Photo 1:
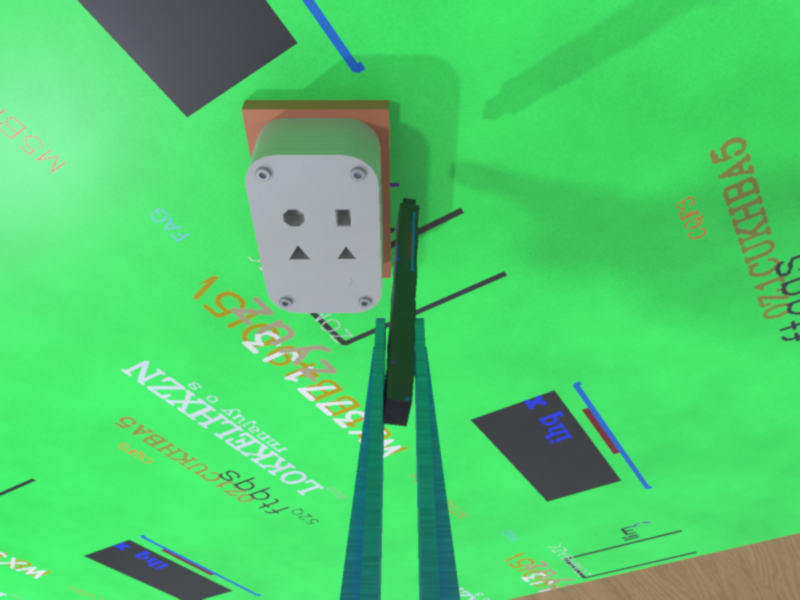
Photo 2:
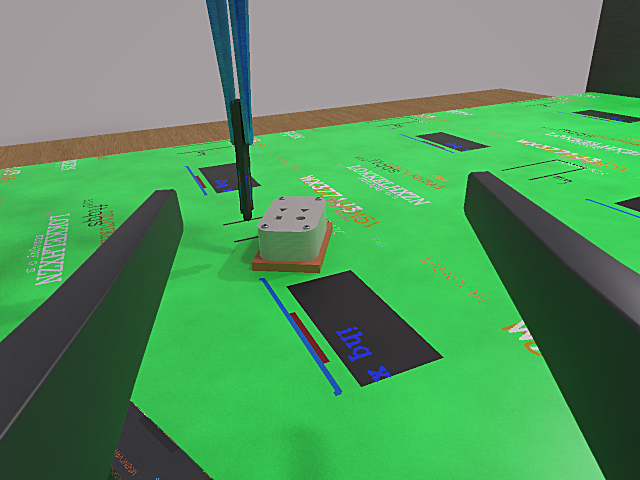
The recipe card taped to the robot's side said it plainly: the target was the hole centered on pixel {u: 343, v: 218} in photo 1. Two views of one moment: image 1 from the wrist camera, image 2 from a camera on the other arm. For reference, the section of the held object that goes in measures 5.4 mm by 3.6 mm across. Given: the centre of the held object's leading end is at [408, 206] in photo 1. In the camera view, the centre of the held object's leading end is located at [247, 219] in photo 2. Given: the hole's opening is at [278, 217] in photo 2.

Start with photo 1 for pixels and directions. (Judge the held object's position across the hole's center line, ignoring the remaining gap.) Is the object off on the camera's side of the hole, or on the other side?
the camera's side
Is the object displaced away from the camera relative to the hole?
No
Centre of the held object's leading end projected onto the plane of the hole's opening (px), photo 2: [247, 219]
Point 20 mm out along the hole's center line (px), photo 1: [338, 264]
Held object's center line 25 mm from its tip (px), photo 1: [405, 261]
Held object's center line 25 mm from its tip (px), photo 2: [244, 181]
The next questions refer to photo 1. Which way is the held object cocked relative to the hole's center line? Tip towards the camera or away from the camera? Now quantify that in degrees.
2 degrees away
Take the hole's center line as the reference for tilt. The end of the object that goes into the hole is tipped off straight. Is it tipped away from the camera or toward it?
away
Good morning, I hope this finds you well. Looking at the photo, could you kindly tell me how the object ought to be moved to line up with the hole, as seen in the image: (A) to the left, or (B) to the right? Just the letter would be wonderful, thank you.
A
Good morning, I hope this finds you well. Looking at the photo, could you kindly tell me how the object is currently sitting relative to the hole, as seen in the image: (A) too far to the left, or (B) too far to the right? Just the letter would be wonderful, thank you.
B
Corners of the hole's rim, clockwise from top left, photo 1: [336, 209], [350, 209], [351, 226], [337, 226]
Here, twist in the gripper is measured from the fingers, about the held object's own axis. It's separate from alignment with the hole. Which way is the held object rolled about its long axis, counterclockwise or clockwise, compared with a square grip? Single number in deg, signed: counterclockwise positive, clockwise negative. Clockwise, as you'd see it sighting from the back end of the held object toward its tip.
-7
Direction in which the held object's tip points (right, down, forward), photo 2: [0.00, 0.89, 0.46]
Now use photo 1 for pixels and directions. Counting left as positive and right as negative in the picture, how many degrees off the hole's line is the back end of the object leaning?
2°
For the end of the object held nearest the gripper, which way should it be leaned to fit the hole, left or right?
right
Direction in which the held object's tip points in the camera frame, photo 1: [0.04, -0.67, 0.74]
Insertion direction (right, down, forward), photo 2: [0.04, 0.91, 0.42]
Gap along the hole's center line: 0 mm
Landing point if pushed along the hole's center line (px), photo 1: [408, 205]
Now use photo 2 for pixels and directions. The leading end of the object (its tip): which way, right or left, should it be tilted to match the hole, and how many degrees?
Right, 2°
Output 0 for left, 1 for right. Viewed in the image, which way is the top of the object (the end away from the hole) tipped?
1
